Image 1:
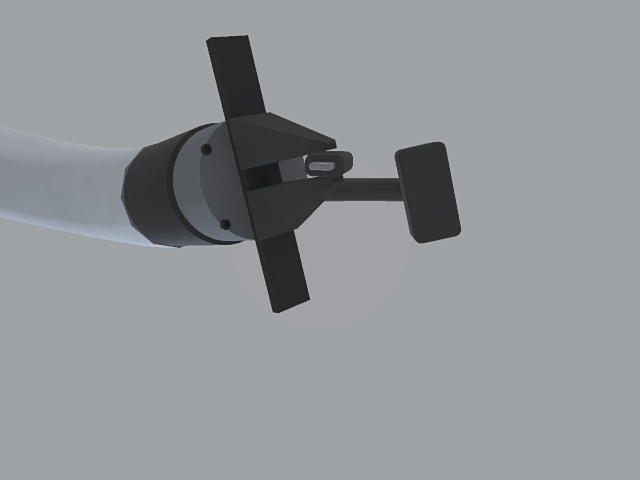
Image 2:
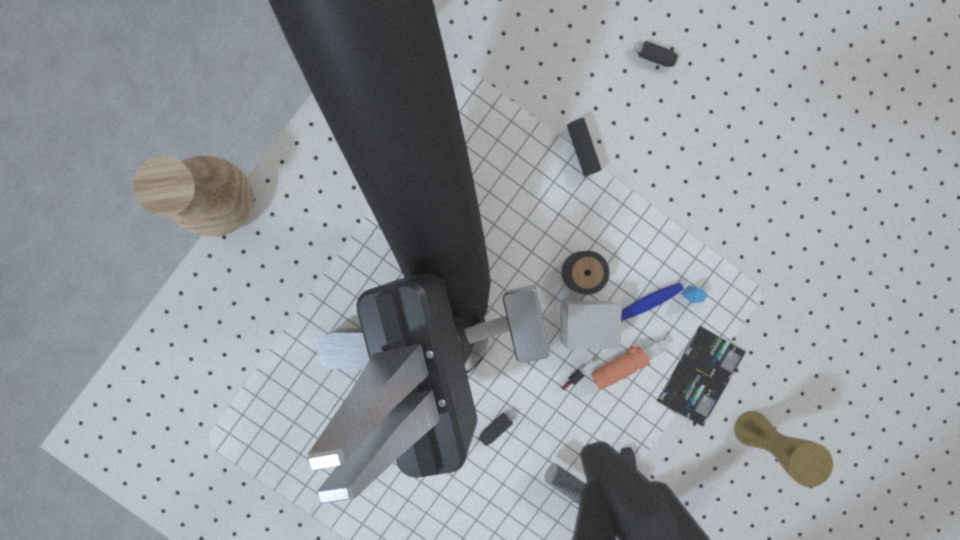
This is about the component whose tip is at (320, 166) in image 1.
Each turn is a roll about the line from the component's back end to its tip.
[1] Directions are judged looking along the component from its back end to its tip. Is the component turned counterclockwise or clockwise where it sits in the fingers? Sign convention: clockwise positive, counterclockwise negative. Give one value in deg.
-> -14
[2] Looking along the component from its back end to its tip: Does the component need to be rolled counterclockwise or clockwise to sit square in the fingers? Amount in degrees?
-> 14 degrees clockwise
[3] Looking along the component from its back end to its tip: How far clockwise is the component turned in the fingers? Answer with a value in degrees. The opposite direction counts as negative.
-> -14
